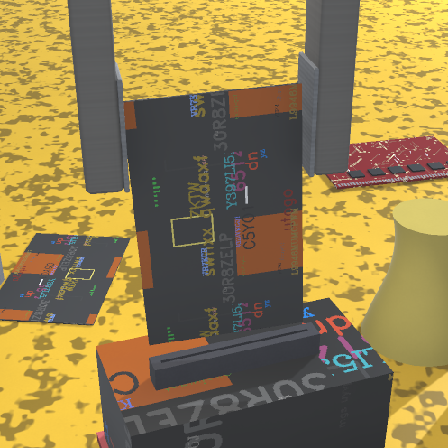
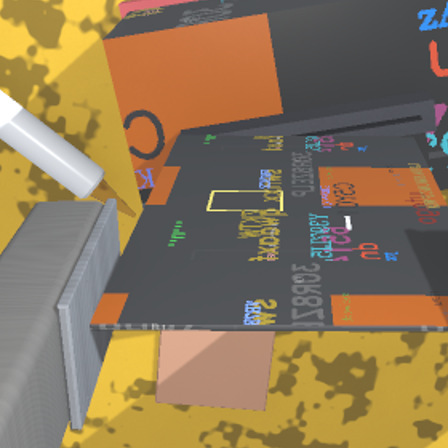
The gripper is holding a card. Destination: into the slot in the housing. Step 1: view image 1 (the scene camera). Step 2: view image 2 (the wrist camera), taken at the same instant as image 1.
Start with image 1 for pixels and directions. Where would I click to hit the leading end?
(226, 333)
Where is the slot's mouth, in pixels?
(236, 345)
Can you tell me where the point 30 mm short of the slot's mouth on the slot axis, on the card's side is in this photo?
(236, 271)
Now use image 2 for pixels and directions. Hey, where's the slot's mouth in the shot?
(307, 135)
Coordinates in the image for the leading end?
(295, 137)
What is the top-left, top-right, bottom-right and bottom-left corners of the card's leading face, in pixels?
(184, 135), (407, 136), (407, 139), (184, 138)
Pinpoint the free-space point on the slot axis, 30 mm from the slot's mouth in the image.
(317, 180)
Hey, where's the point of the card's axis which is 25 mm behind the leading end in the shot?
(296, 173)
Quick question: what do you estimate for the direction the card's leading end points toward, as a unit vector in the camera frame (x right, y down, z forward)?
[0.01, -0.35, 0.94]
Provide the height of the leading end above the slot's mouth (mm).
5
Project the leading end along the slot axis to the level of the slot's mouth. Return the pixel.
(294, 131)
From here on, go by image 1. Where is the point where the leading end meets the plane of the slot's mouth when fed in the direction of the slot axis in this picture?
(226, 344)
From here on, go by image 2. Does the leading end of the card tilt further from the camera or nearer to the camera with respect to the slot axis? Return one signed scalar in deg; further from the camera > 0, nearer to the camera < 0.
+1.4
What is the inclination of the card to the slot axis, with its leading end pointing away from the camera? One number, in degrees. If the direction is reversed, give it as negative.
+1.4
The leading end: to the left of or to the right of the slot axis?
left
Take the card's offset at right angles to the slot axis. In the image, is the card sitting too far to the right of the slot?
No
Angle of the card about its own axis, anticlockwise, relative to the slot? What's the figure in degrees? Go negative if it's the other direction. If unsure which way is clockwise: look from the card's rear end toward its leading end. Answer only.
-9.0
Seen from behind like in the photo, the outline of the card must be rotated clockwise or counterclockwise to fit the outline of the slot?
counterclockwise
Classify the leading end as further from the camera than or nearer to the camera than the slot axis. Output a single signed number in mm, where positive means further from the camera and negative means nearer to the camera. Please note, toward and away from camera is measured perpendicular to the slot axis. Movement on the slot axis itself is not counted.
-2
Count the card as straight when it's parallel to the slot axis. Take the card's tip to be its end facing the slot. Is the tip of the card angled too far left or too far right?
Too far right
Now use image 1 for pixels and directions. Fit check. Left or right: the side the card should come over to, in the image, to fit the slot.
Right
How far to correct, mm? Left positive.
-3 mm
